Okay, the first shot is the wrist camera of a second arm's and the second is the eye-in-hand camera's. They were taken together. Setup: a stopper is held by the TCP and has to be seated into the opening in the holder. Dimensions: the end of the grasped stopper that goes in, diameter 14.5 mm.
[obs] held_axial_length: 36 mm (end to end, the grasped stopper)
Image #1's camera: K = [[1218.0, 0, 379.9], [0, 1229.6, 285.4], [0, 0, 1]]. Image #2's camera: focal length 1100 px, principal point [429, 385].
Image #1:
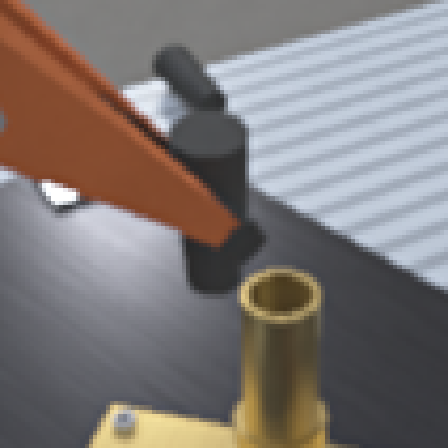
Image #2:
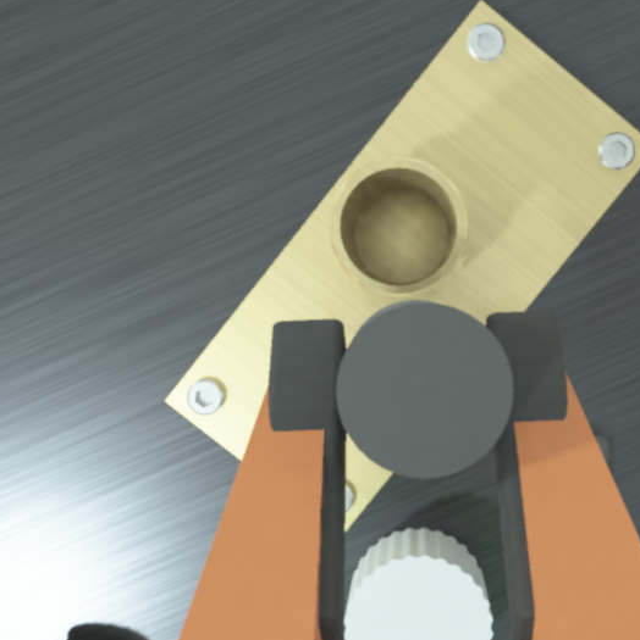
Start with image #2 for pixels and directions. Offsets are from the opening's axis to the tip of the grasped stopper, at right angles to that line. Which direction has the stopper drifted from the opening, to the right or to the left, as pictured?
It has drifted to the right.
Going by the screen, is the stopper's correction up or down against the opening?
The correction is up on the screen.
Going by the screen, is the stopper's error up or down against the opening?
The error is down on the screen.
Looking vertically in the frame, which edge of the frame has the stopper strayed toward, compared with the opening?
The bottom edge
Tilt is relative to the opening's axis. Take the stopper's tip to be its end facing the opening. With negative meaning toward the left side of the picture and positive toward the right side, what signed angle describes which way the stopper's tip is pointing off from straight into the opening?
-2.4°
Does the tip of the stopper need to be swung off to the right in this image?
Yes.
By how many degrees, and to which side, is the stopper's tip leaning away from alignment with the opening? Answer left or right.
2.4 degrees, left
